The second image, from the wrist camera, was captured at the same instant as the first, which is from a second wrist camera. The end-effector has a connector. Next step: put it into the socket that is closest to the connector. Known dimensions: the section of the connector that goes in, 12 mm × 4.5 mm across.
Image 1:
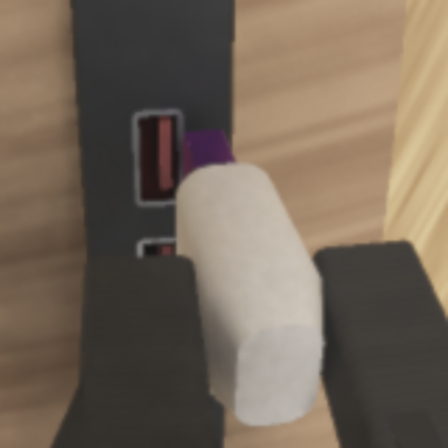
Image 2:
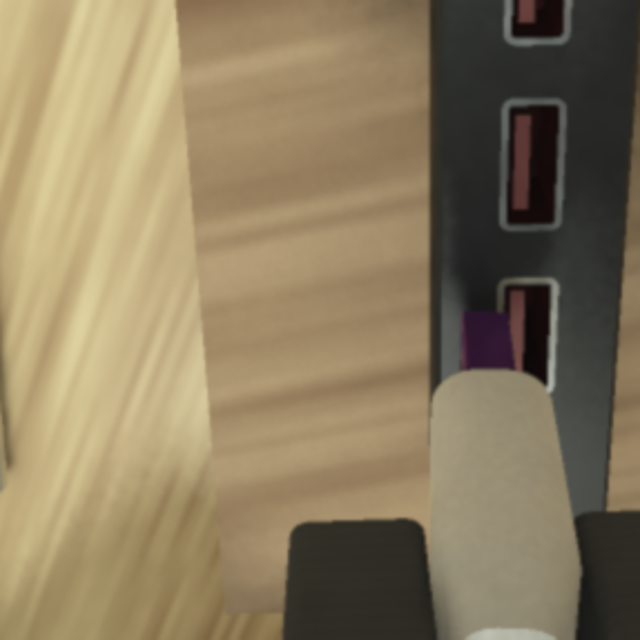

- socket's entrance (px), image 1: (158, 159)
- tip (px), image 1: (202, 174)
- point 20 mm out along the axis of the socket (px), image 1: (175, 257)
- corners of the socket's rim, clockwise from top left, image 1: (137, 115), (178, 113), (179, 200), (140, 202)
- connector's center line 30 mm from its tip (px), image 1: (262, 336)
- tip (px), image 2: (483, 363)
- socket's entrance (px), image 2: (526, 337)
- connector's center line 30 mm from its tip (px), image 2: (503, 622)
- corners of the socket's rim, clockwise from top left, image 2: (503, 283), (552, 283), (547, 389), (501, 389)
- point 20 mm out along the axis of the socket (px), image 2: (558, 468)
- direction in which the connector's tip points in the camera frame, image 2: [0.04, -0.35, 0.94]
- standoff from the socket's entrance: 0.44 cm
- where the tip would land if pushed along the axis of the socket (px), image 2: (478, 339)
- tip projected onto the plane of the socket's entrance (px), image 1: (197, 156)

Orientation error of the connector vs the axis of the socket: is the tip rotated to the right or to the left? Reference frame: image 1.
left

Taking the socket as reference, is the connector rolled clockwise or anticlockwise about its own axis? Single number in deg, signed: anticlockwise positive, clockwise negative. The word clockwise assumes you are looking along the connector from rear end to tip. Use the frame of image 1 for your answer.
-1

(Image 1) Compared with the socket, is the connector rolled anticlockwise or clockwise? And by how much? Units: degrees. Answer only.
clockwise, 1°

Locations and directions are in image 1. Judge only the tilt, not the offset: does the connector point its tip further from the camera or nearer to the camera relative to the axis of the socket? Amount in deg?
further, 2°
